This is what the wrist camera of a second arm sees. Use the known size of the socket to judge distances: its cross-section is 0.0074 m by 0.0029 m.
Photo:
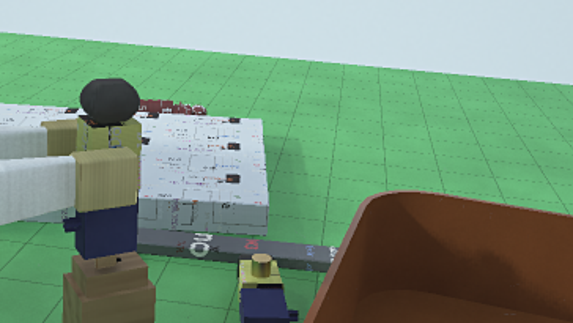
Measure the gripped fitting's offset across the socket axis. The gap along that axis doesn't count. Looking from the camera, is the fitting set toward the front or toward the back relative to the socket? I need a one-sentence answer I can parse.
It is set toward the front.
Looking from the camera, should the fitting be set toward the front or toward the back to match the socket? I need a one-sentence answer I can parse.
It should be set toward the back.
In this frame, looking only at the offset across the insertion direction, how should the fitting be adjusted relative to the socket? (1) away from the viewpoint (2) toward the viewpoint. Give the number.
1
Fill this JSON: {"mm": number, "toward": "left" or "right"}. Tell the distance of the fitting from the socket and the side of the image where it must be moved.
{"mm": 1.3, "toward": "right"}
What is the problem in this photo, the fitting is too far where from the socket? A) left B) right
A
